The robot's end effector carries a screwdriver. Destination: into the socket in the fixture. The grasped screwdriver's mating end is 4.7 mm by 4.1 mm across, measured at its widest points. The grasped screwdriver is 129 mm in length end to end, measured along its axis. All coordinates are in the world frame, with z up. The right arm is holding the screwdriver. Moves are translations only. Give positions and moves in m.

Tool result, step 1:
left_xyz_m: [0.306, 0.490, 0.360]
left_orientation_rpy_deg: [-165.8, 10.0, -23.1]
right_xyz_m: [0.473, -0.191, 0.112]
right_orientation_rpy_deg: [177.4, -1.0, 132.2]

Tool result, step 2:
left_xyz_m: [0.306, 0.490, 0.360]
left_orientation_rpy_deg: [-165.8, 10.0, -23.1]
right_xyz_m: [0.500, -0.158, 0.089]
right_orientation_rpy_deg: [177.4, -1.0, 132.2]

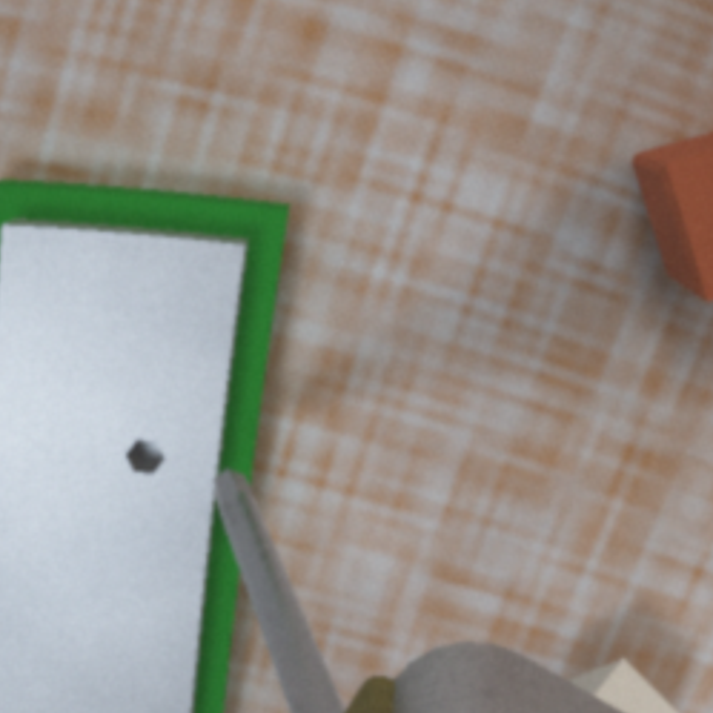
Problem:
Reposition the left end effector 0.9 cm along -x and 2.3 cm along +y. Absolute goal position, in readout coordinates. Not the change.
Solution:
[0.297, 0.513, 0.360]
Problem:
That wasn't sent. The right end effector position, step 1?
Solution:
[0.473, -0.191, 0.112]
